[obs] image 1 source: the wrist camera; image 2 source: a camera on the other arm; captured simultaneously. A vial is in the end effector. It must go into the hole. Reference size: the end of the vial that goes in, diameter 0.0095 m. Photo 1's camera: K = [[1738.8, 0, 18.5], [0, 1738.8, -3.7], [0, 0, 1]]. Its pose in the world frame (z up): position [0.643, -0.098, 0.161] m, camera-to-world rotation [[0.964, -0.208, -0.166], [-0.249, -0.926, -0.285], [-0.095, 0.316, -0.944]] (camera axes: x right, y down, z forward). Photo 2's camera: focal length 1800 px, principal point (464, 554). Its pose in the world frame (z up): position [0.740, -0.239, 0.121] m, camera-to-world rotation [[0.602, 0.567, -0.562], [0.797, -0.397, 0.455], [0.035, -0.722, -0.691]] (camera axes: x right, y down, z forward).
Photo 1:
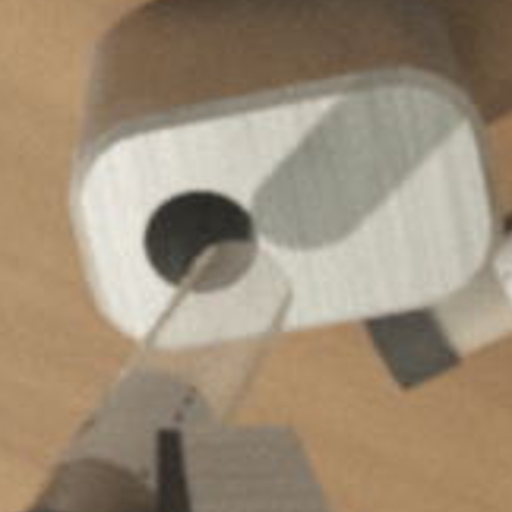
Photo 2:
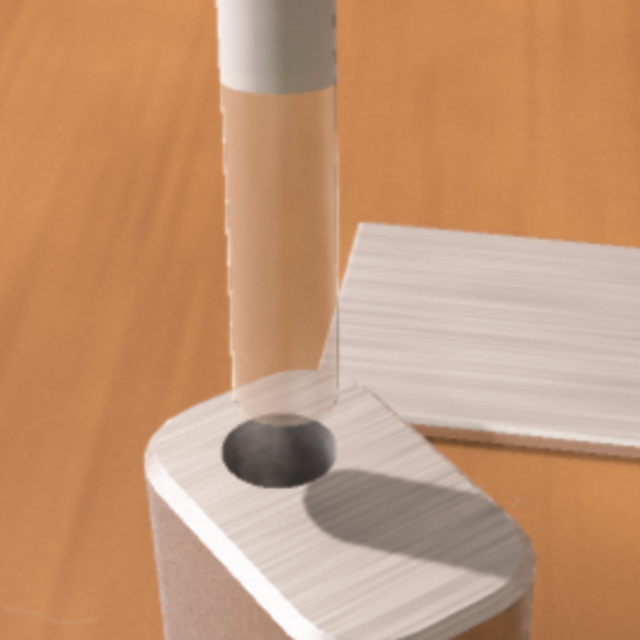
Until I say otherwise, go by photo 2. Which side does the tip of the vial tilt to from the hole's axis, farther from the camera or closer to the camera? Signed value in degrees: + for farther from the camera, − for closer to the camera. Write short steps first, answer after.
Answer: If it were straight, the vial would be seen about 51° from end-on
It's seen about 66° from end-on
Its tail end leans 66 - 51 = 15° farther from the camera, so its tip points closer to the camera
So: -15
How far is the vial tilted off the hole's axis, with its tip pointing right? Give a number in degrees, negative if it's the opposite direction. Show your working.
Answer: Tip at (286, 405)
30 mm back along its center line: (278, 71)
If it were straight, that would be at (273, 109)
The difference has a component of 6.9 px right
At about 12.48 px/mm, that's 6.9 / 12.48 = 0.6 mm
Its tail end leans asin(0.6 / 30) = 1° that way, so its tip points left
So: -1
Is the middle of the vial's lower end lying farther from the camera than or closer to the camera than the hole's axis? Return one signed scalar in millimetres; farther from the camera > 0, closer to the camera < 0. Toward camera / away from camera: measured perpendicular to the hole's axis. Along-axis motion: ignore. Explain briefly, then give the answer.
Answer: Photo 2: tip at (286, 405), hole at (279, 450)
Photo 1: tip at (242, 287), hole at (200, 241)
Let g be the gap along the axis, d the offset away from photo 2's camera, and s the offset to the right in photo 2
s ≈ 0.8 mm
In photo 2 it looks 4.0 mm out along the axis: 0.76 g + 0.65 d = 4.0
In photo 1 it looks 3.7 mm across the axis (right is positive): -0.94 d + 0.33 s = 3.7
Solving: g = 8.4 mm, d = -3.7 mm
So: -3.7
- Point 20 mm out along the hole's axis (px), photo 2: (271, 275)
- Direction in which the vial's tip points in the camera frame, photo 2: [-0.03, 0.88, 0.48]
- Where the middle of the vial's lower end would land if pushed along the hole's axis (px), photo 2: (289, 475)
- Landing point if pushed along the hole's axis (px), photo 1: (240, 246)
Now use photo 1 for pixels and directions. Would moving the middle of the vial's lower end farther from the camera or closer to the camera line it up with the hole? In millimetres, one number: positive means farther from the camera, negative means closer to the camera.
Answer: -0.5
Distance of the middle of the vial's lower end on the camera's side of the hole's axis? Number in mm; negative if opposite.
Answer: -0.5
